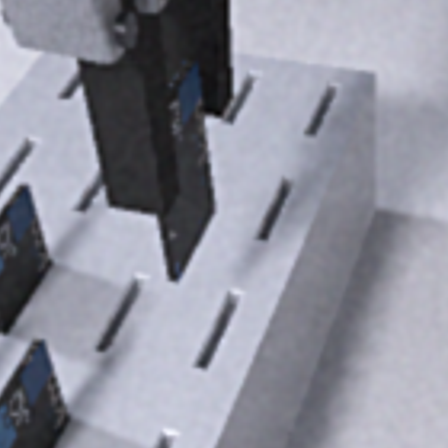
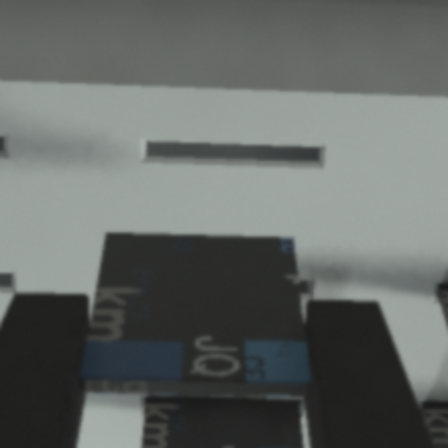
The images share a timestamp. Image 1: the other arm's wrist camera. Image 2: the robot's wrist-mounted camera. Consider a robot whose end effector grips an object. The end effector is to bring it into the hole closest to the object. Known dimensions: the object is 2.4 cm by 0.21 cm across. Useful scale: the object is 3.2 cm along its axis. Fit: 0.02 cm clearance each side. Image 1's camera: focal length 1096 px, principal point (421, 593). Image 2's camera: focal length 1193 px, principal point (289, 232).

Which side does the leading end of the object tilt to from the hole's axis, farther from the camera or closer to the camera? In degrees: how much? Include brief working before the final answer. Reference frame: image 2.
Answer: If it were straight, the object would be seen about 29° from end-on
It's seen about 29° from end-on
Its tail end leans 29 - 29 = 0°
Answer: 0°
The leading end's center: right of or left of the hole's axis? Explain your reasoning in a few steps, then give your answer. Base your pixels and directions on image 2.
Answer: Leading end at (200, 240), hole at (233, 153)
Gap along the axis ≈ 16.6 mm
Pushed straight in, it lands at (201, 184)
Its miss has a component of 31.3 px left
Scale that way ≈ 7.18 px/mm
Offset = 31.3 / 7.18 = 4.4 mm
Answer: left
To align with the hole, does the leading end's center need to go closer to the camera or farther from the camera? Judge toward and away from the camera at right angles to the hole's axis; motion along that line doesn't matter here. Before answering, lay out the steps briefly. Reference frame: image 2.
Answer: Image 2: leading end at (200, 240), hole at (233, 153)
Image 1: leading end at (193, 245), hole at (219, 327)
Let g be the gap along the axis, d the offset away from image 2's camera, and s the offset to the right in image 2
s ≈ -4.4 mm
In image 2 it looks 11.1 mm out along the axis: 0.42 g + 0.91 d + 0.03 s = 11.1
In image 1 it looks 16.4 mm out along the axis: 0.77 g + 0.23 d - 0.6 s = 16.4
Solving: g = 16.5 mm, d = 4.7 mm
Answer: closer
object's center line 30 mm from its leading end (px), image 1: (171, 104)
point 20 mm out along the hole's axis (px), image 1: (208, 247)
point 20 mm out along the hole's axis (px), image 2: (234, 220)
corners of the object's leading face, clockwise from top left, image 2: (105, 231), (293, 236), (292, 250), (105, 245)
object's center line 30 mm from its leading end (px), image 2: (196, 377)
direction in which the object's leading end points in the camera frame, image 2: [-0.05, -0.48, 0.88]
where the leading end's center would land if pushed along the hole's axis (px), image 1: (203, 311)
